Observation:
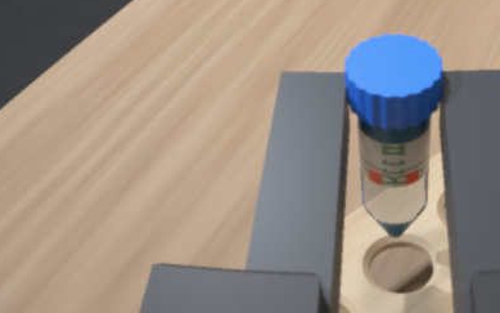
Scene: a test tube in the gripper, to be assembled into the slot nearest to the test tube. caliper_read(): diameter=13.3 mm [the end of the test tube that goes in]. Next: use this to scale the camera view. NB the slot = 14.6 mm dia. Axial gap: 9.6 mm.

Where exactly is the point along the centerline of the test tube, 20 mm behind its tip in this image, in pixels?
(394, 172)
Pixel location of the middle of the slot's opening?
(401, 263)
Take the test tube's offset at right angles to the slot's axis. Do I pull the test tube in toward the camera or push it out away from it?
Pull it in toward the camera, 2 mm.
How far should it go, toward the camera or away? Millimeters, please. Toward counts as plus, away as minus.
+2 mm
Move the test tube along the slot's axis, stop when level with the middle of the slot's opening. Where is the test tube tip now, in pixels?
(395, 256)
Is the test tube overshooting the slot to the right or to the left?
left
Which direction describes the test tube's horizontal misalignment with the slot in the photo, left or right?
Left
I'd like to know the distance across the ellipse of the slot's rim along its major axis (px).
65
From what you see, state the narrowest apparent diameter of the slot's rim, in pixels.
52
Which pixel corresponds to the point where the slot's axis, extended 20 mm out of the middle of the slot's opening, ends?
(400, 209)
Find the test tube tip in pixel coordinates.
(395, 231)
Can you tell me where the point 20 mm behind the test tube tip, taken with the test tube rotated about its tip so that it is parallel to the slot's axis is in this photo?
(393, 171)
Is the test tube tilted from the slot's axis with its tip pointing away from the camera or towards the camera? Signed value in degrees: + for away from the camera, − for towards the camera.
1
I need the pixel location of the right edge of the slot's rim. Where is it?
(434, 262)
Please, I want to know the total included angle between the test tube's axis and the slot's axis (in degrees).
1
